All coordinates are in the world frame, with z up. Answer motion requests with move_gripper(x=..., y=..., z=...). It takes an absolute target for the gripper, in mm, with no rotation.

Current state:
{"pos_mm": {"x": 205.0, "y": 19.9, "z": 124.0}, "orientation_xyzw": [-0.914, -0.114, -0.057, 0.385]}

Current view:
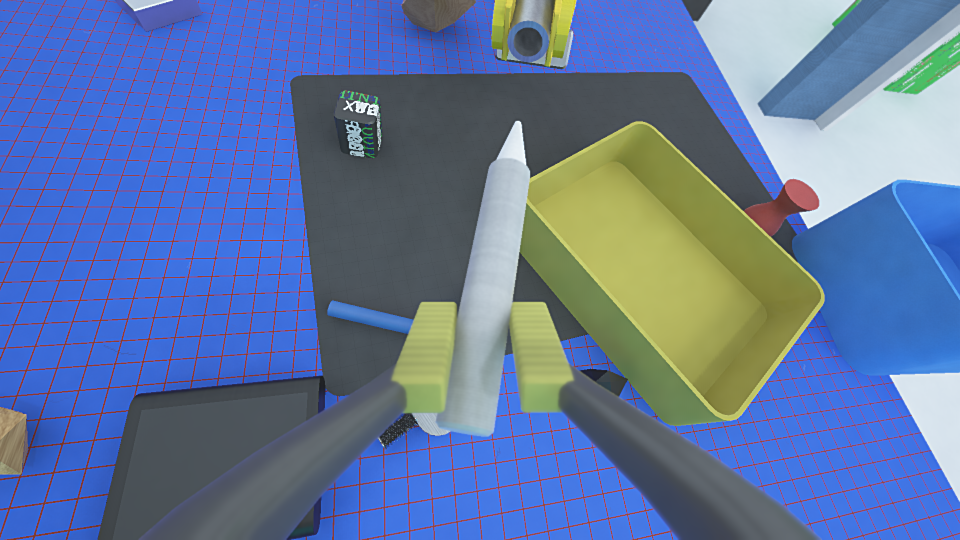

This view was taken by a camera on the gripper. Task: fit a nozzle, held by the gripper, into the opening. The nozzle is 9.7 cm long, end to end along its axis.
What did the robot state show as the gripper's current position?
{"x": 205.0, "y": 19.9, "z": 124.0}
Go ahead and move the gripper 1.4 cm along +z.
move_gripper(x=205.0, y=19.9, z=138.0)
